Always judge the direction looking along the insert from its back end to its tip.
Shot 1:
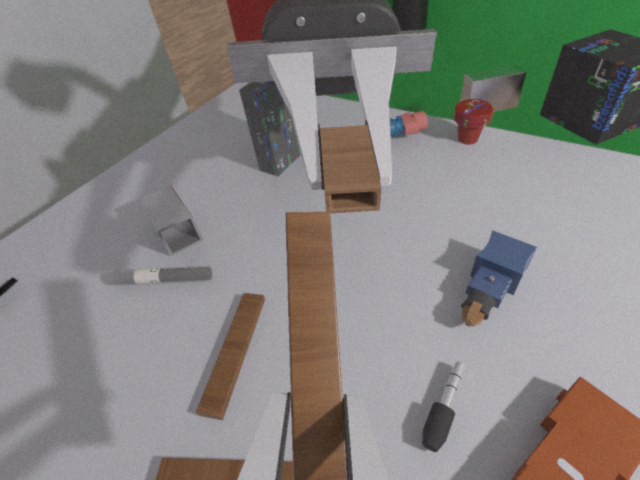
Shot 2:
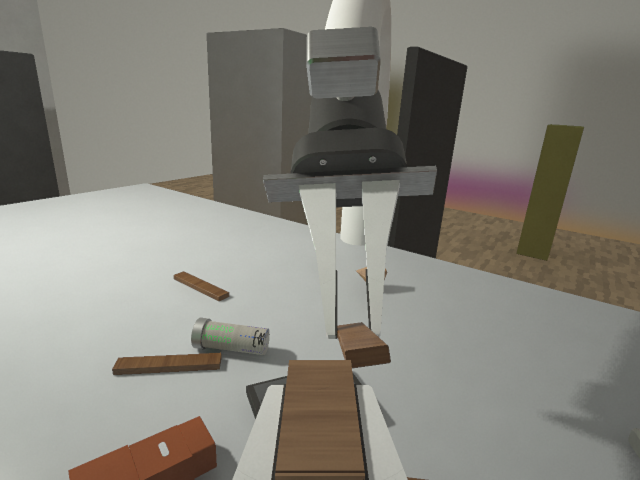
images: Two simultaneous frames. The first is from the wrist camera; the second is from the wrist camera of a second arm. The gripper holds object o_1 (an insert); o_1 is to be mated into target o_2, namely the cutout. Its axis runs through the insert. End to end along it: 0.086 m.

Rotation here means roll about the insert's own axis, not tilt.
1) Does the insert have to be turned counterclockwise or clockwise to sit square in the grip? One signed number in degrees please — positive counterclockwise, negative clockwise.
6
